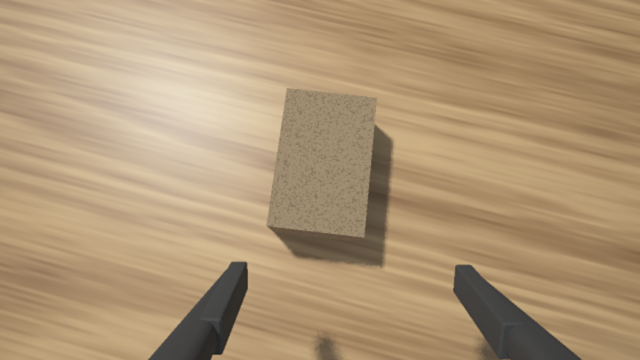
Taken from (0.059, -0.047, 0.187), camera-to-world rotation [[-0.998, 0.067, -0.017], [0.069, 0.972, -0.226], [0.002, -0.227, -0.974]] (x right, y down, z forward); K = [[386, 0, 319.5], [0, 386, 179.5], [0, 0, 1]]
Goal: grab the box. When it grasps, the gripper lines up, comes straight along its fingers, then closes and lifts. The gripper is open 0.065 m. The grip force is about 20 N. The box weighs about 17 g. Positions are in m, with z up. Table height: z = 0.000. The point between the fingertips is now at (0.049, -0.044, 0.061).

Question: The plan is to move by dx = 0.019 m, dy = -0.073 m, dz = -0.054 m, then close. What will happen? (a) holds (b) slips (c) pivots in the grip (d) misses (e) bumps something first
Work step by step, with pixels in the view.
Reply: Open fingertips: (225, 124) and (356, 126)
Their height above the table: 0.007 m
Way in: a finger hits the box at (371, 139).
Answer: e

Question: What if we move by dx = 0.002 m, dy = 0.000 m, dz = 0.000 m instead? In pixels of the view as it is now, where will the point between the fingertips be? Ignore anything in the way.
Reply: (343, 277)

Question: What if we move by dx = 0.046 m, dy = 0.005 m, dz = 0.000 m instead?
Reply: (203, 302)

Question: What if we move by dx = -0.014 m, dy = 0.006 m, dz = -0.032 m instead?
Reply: (382, 287)

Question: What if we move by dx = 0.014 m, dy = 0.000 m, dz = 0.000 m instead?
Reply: (305, 279)

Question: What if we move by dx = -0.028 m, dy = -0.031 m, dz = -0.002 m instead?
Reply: (424, 176)

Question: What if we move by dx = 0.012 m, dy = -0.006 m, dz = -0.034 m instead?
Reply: (312, 261)
